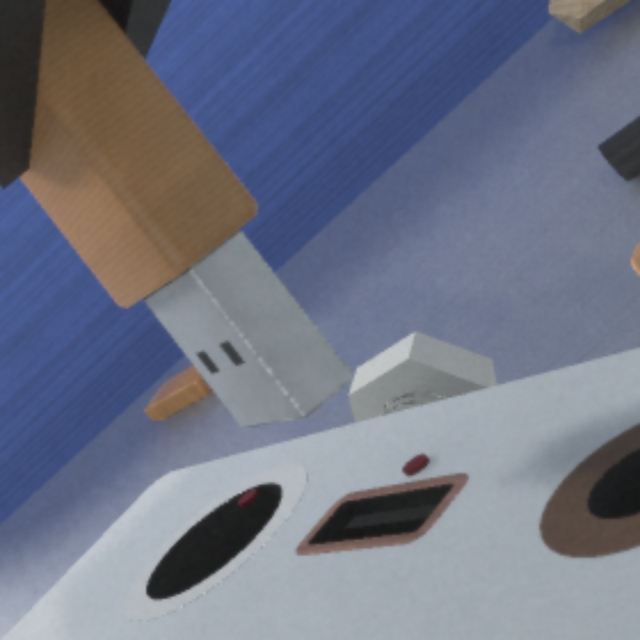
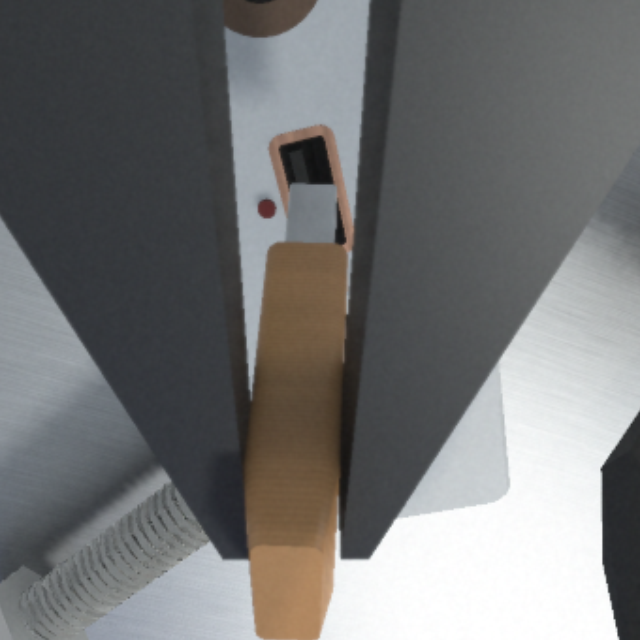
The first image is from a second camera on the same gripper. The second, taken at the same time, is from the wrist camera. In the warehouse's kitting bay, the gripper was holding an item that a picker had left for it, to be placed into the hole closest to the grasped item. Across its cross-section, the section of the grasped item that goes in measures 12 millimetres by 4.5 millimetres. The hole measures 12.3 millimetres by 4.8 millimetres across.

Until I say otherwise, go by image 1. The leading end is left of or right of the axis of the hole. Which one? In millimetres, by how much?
right, 0.5 mm
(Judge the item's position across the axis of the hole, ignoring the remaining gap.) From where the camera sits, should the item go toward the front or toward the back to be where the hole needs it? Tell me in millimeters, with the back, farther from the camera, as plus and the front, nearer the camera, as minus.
+0.9 mm
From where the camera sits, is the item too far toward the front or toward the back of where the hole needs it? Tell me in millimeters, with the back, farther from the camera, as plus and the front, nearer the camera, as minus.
-0.9 mm
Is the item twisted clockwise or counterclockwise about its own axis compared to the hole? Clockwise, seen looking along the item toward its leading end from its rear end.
clockwise
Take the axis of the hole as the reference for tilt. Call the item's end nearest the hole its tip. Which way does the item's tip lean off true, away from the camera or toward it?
Toward
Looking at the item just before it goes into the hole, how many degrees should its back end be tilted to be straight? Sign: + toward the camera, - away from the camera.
+5°
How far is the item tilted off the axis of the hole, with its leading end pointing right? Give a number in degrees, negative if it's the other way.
-2
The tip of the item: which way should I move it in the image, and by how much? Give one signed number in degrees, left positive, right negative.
-2°
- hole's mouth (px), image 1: [377, 516]
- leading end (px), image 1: [296, 405]
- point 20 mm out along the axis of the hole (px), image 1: [193, 292]
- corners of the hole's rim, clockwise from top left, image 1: [342, 502], [457, 482], [417, 532], [305, 546]
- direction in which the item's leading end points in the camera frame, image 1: [0.61, 0.79, -0.05]
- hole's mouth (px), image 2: [314, 196]
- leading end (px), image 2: [312, 239]
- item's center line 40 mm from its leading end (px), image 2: [290, 553]
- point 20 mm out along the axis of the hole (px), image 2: [315, 309]
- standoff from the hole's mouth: 9.7 mm
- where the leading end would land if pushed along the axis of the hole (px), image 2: [312, 187]
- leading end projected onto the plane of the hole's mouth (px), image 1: [386, 515]
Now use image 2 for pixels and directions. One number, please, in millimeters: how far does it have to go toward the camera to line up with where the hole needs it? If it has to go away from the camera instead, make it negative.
-1.0 mm
